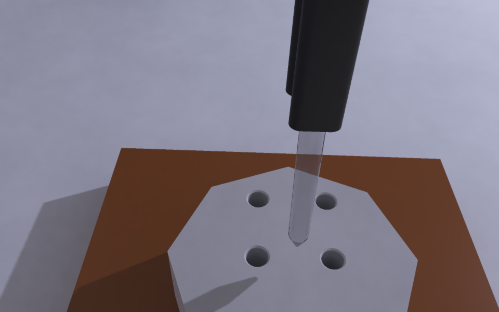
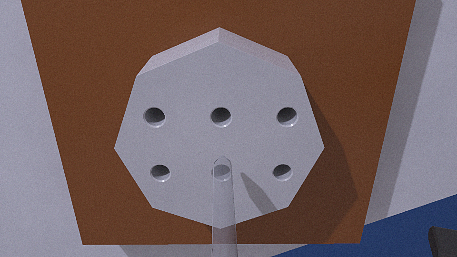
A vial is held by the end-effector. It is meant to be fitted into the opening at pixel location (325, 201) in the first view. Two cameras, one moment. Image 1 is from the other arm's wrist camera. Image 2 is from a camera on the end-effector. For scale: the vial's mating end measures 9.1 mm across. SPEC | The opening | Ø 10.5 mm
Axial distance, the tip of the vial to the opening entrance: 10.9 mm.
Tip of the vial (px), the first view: [297, 244]
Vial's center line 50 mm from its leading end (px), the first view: [307, 166]
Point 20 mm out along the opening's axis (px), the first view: [331, 173]
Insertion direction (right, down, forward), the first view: [-0.02, 0.72, 0.69]
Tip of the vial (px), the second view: [222, 156]
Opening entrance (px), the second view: [154, 117]
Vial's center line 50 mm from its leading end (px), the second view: [223, 225]
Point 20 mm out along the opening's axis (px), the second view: [146, 134]
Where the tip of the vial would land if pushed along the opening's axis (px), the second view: [222, 146]
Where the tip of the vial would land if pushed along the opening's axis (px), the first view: [294, 258]
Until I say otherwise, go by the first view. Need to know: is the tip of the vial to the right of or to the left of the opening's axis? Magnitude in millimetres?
Left, 9.3 mm
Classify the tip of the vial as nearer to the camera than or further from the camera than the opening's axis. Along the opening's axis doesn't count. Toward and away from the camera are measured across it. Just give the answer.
Nearer
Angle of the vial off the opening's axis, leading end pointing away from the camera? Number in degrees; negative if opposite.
1
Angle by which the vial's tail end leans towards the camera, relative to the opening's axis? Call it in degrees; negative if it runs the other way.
1
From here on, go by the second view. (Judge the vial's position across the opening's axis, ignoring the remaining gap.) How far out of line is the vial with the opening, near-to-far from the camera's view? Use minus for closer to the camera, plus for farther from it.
+8.8 mm
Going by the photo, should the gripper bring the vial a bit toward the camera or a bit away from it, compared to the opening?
A bit toward the camera, 8.8 mm.
